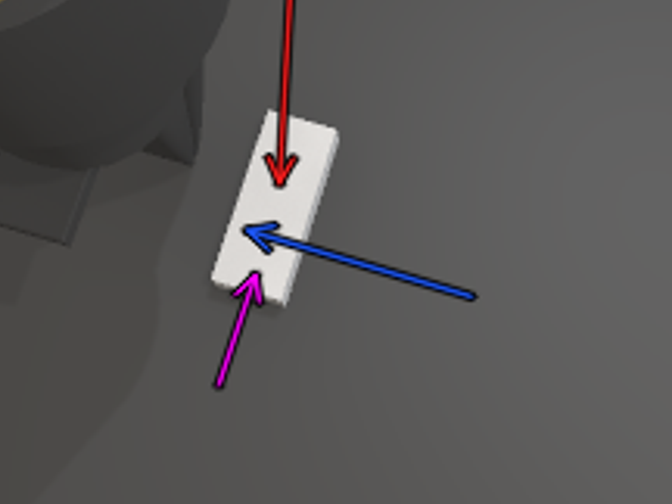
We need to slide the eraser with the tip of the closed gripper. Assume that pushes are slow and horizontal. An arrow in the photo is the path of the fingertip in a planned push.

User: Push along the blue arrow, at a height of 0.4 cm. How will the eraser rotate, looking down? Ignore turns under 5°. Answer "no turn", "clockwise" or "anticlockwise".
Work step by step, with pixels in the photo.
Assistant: The push goes from (472, 296) to (248, 230).
In the photo, it goes mostly left.
The center of mass is at (276, 207).
The push's line passes below the center of mass.
Pushing left, below the center of mass, turns it clockwise.
Answer: clockwise
